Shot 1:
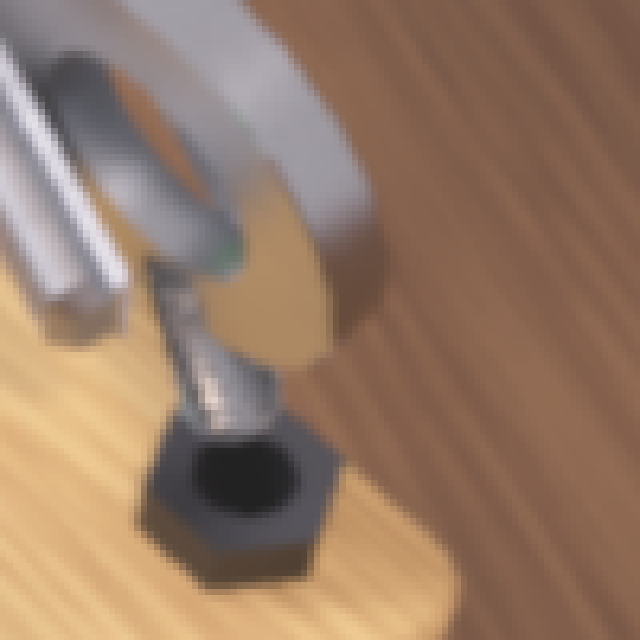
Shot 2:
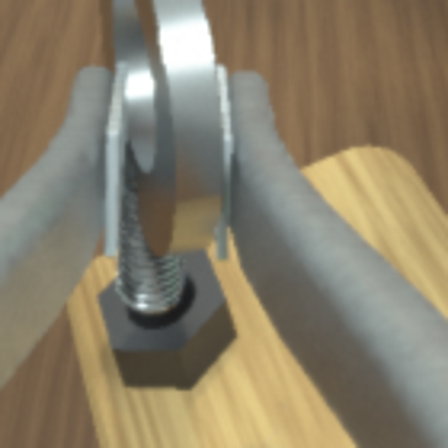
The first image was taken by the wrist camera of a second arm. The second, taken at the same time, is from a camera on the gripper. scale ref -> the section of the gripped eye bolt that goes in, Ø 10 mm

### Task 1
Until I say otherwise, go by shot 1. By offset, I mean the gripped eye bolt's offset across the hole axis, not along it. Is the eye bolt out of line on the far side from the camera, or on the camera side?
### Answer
On the far side from the camera, 3.1 mm.

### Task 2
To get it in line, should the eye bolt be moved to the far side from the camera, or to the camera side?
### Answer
To the camera side, 3.1 mm.

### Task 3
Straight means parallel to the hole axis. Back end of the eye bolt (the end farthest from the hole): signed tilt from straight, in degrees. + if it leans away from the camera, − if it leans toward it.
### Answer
-7°

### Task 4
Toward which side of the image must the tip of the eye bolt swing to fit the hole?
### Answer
Left
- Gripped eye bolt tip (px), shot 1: (232, 399)
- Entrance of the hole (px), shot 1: (244, 472)
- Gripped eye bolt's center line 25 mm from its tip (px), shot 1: (194, 240)
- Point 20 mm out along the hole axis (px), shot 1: (278, 342)
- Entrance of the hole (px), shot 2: (160, 297)
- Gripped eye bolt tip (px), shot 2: (150, 284)
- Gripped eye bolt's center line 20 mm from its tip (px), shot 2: (152, 176)
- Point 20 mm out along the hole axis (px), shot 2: (125, 188)
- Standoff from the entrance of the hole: 0.0066 m
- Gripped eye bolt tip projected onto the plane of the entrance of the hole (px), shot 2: (161, 320)
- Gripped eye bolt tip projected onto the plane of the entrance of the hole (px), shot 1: (222, 441)

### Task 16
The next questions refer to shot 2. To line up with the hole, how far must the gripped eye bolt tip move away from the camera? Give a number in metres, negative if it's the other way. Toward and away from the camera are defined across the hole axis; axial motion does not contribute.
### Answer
0.0041

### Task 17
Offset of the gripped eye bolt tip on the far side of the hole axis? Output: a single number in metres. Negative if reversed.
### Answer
-0.0041
